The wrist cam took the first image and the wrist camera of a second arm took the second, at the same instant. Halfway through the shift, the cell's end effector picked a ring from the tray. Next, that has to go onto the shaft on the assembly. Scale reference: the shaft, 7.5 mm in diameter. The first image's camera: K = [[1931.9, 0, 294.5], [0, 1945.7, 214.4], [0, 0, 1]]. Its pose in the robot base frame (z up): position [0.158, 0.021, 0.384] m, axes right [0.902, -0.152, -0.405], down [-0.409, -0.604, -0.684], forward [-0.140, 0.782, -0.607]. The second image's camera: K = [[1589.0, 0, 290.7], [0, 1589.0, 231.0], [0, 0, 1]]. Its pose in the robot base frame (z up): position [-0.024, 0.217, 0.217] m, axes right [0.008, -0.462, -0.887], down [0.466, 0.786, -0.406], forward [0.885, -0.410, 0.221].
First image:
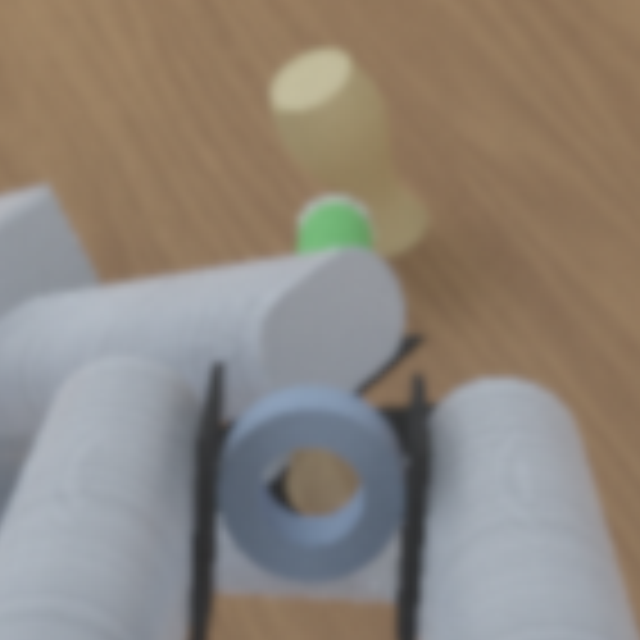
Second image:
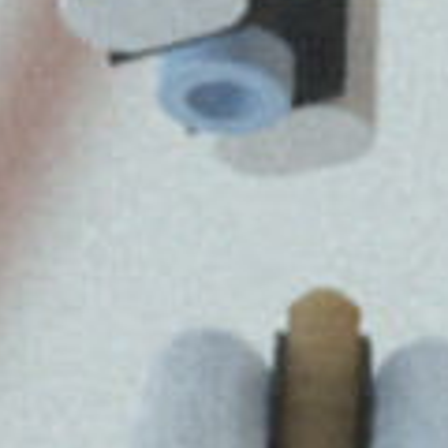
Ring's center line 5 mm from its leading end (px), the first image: (311, 493)
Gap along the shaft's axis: 26.1 mm
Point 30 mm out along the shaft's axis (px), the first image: (319, 636)
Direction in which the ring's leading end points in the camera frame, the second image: [-0.05, 0.88, -0.46]
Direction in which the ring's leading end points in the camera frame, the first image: [0.03, -0.26, 0.96]
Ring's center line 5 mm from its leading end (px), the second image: (226, 64)

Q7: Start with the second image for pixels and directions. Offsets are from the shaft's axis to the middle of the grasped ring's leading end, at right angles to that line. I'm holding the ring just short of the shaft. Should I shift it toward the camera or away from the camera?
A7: I should shift it toward the camera.

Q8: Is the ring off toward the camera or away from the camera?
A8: away from the camera
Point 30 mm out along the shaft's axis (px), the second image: (335, 51)
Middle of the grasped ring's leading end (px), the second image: (223, 101)
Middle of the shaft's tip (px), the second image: (325, 295)
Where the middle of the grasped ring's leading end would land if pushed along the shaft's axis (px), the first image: (318, 366)
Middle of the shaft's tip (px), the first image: (325, 494)
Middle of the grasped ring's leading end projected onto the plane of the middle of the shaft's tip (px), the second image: (206, 312)
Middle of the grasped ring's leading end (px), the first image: (312, 470)
